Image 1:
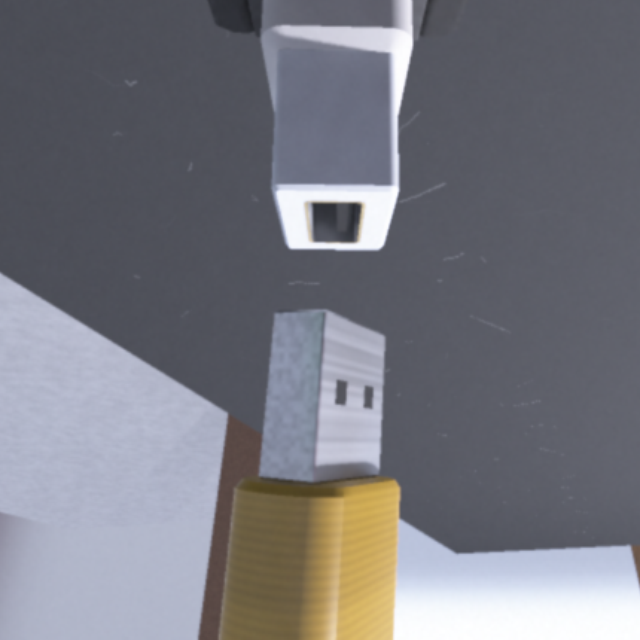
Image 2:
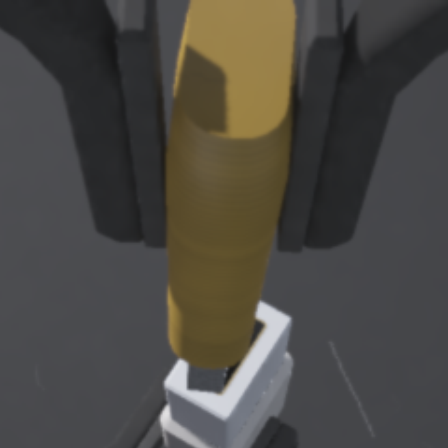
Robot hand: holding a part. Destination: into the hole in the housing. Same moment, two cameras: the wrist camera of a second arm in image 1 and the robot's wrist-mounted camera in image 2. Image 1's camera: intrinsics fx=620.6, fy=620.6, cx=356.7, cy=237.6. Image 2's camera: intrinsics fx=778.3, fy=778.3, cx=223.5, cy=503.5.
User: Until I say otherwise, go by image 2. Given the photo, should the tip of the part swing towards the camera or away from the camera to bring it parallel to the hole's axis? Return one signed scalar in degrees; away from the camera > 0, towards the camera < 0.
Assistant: -2
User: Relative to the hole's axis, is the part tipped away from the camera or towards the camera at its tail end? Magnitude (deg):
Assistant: towards, 2°
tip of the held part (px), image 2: (208, 347)
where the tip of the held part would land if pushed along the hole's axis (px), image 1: (335, 205)
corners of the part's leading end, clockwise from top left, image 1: (273, 309), (326, 308), (386, 334), (340, 334)
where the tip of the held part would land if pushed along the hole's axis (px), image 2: (209, 380)
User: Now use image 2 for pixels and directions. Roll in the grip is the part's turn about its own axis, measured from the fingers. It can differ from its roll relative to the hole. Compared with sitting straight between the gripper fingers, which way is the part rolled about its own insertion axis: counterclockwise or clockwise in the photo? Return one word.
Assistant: clockwise
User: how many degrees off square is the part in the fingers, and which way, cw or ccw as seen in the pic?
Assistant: 4° cw
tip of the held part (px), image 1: (334, 322)
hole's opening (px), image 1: (334, 224)
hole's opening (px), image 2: (229, 350)
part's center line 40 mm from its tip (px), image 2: (231, 125)
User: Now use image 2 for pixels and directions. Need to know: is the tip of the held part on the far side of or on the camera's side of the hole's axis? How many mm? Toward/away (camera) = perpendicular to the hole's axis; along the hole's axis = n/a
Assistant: camera's side, 4.4 mm
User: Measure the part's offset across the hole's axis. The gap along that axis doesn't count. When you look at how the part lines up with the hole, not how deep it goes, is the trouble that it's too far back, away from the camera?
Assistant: No
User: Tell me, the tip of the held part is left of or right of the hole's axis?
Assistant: left
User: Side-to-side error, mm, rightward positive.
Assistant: -2.7 mm
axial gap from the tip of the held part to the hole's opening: 10.3 mm
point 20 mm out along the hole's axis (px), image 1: (332, 445)
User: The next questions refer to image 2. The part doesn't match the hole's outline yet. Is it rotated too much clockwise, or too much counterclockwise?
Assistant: It's rotated too much counterclockwise.
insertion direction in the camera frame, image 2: [-0.01, 0.24, 0.97]
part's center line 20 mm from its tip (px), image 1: (316, 595)
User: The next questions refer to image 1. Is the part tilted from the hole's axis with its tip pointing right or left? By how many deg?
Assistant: right, 3°
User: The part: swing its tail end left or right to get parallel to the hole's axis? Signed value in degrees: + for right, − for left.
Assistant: +3
